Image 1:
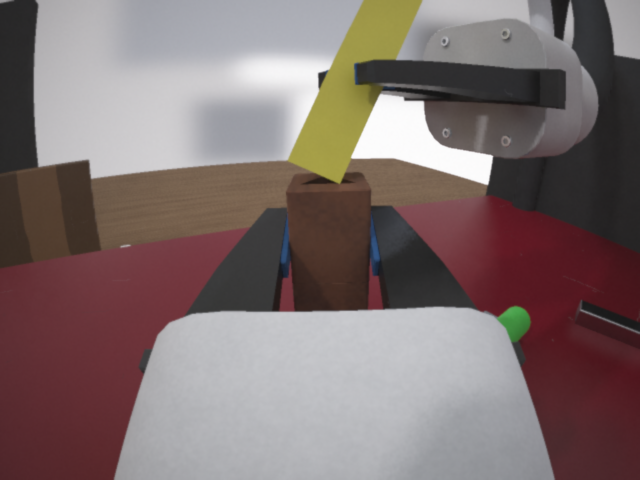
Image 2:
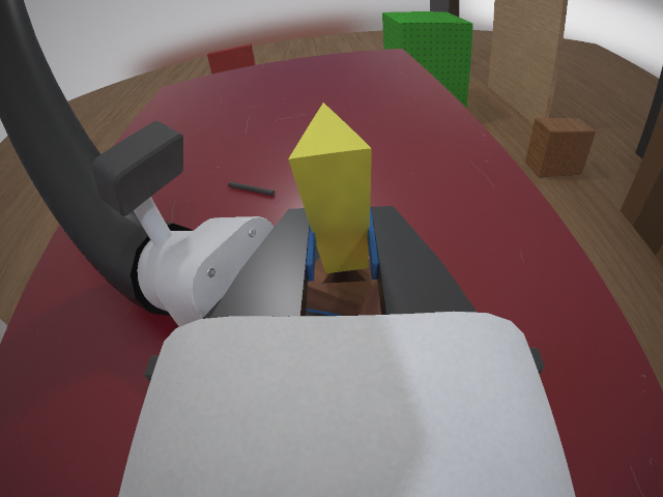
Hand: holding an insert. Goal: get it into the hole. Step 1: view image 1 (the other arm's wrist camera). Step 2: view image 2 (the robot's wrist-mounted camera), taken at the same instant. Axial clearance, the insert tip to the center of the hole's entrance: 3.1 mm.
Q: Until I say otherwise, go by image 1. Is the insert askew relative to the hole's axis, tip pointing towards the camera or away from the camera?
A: towards

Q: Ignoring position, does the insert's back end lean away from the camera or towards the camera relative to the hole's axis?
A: away

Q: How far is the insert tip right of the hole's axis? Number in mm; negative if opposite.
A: -4.8

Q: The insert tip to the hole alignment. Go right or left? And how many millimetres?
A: 4.8 mm right

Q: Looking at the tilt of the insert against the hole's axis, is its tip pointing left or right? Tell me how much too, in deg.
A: 26° left

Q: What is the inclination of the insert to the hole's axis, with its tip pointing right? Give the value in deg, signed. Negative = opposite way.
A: -26

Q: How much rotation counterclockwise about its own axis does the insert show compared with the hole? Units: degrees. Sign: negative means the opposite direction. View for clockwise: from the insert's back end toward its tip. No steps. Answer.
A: +2
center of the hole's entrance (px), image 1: (328, 180)
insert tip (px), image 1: (313, 172)
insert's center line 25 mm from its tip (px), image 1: (344, 101)
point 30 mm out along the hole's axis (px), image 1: (325, 87)
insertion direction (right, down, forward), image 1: [0.03, 0.93, 0.37]
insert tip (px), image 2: (345, 259)
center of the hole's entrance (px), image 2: (343, 273)
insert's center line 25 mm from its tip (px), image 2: (342, 235)
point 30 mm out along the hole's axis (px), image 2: (341, 213)
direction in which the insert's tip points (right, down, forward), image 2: [0.08, 0.36, 0.93]
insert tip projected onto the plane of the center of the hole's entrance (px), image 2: (345, 264)
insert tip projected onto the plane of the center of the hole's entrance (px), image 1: (313, 181)
